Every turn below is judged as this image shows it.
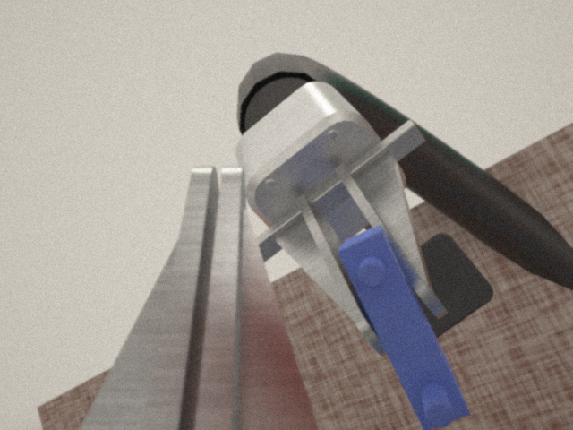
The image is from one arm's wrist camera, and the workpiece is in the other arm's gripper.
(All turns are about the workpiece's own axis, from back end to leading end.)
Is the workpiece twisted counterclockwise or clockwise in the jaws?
clockwise

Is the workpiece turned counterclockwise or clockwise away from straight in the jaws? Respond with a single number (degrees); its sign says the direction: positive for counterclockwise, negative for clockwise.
-11.4
